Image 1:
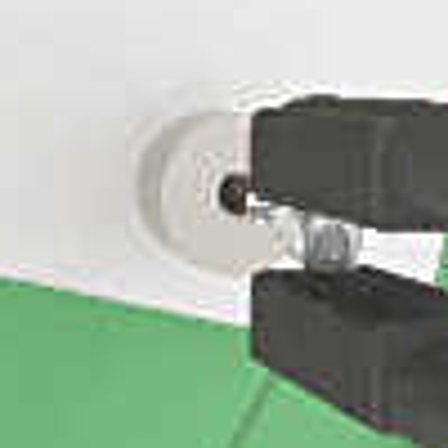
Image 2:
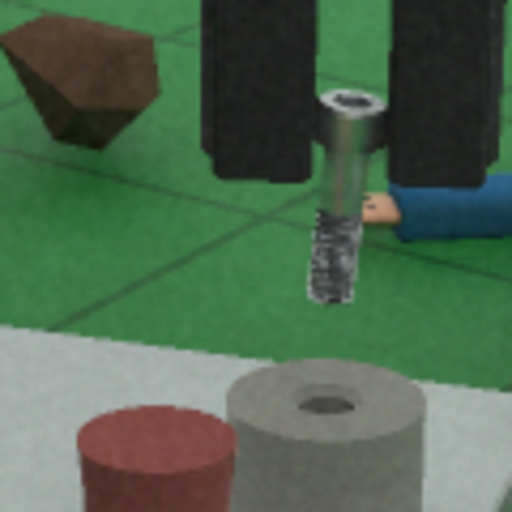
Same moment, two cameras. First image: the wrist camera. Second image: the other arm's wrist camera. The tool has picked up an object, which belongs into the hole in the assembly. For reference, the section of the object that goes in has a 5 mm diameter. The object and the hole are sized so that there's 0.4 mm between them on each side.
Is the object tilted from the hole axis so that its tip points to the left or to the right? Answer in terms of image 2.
left
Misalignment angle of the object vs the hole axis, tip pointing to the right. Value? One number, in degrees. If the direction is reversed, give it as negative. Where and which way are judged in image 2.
-5
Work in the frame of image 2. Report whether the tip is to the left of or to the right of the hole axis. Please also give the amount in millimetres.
0.0 mm
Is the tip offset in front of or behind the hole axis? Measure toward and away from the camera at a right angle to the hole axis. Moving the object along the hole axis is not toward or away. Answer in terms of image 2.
in front
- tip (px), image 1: (264, 204)
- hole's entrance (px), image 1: (241, 194)
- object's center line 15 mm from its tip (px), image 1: (308, 228)
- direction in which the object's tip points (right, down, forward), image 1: [-0.33, -0.07, 0.94]
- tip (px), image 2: (329, 297)
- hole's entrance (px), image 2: (326, 398)
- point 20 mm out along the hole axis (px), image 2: (330, 225)
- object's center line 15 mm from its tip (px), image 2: (345, 164)
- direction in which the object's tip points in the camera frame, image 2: [-0.15, 0.90, 0.42]
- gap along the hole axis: 12.3 mm
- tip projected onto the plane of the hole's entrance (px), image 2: (326, 403)
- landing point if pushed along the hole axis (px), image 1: (232, 195)
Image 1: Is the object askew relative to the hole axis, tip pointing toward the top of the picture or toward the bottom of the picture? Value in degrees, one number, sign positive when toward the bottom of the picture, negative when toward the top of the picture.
-5
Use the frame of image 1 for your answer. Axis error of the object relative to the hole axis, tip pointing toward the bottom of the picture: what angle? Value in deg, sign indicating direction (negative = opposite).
-5
